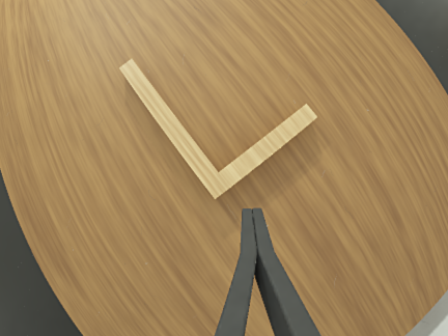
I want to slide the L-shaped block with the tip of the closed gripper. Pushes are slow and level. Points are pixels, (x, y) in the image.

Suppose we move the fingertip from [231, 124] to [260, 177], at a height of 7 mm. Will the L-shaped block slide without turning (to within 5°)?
No
